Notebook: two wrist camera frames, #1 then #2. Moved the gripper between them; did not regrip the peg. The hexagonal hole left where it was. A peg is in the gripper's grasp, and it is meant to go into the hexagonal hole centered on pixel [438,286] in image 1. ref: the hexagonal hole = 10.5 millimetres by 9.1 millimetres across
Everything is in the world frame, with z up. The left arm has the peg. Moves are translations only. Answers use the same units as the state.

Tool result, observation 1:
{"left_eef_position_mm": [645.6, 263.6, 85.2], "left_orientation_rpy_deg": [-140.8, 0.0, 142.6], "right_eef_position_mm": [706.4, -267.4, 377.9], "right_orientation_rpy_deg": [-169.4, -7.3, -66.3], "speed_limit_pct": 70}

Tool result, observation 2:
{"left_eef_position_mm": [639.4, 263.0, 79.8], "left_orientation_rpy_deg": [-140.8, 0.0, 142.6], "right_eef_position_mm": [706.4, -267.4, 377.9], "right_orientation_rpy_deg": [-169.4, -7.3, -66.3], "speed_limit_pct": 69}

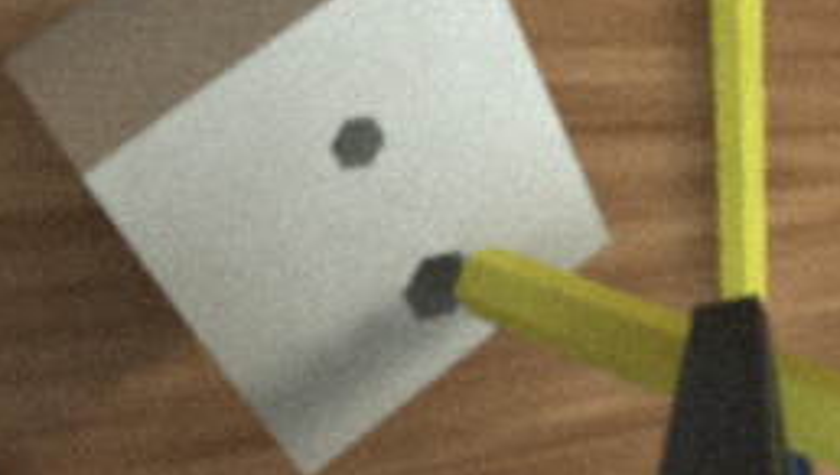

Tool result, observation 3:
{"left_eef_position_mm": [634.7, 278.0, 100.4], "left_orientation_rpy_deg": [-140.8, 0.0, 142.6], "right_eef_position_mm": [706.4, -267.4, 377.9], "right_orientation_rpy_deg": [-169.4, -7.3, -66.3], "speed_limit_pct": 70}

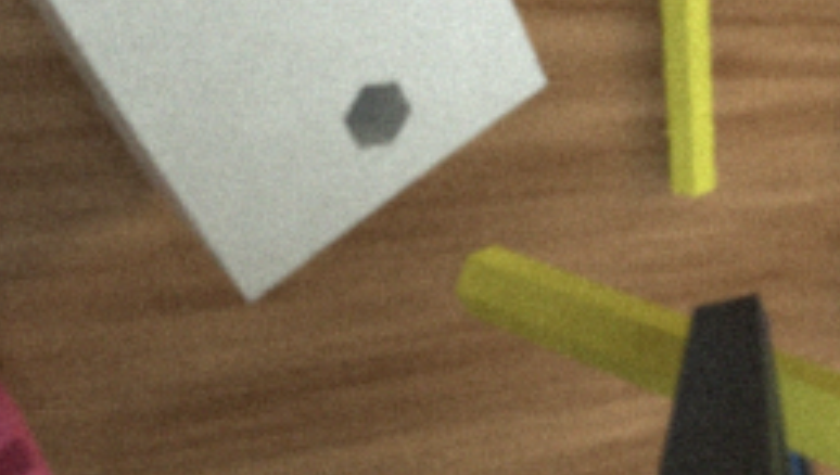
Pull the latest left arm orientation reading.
[-140.8, 0.0, 142.6]
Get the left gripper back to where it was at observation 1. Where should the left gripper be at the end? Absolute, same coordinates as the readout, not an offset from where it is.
[645.6, 263.6, 85.2]
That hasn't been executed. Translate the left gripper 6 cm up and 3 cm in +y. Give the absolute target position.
[634.7, 308.0, 160.4]
